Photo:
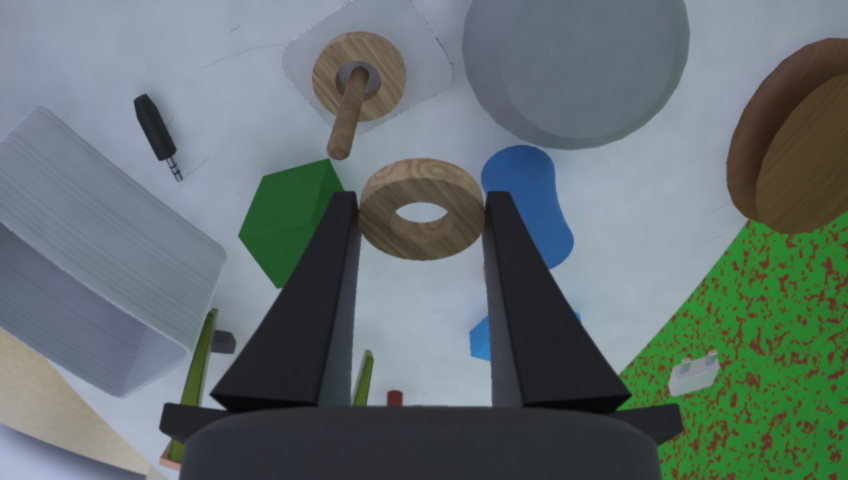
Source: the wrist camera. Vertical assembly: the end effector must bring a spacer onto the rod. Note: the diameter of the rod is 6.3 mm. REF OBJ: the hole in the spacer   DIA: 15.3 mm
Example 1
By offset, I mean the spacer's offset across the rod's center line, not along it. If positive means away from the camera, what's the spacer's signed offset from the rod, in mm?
+7.8 mm

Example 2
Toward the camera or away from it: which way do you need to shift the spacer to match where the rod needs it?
Toward

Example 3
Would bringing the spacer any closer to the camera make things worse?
No

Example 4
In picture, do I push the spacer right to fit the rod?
No

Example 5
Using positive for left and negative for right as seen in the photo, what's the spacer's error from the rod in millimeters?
-22.9 mm

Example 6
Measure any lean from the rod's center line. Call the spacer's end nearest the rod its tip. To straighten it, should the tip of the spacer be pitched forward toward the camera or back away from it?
The tip should be pitched back away from the camera.

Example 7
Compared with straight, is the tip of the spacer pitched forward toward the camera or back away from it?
The tip is pitched forward toward the camera.
